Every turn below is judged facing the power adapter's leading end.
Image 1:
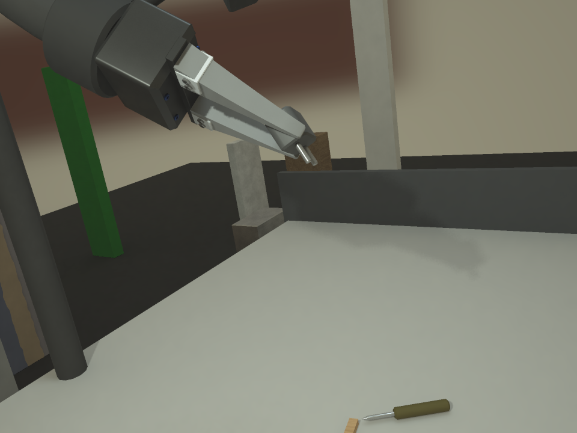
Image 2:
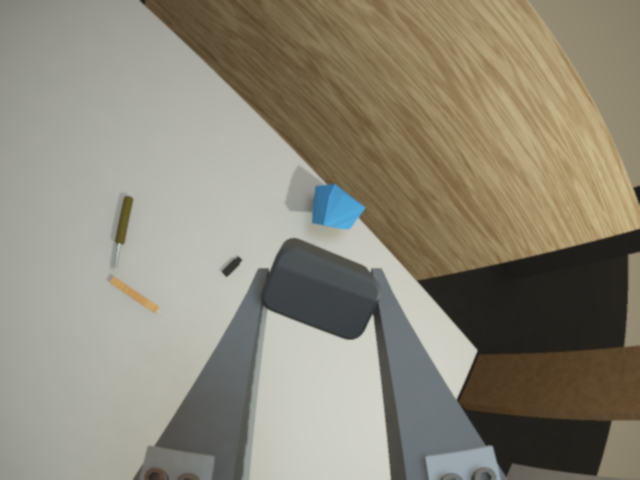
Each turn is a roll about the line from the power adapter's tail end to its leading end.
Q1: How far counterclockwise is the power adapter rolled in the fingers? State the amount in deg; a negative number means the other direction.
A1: +23
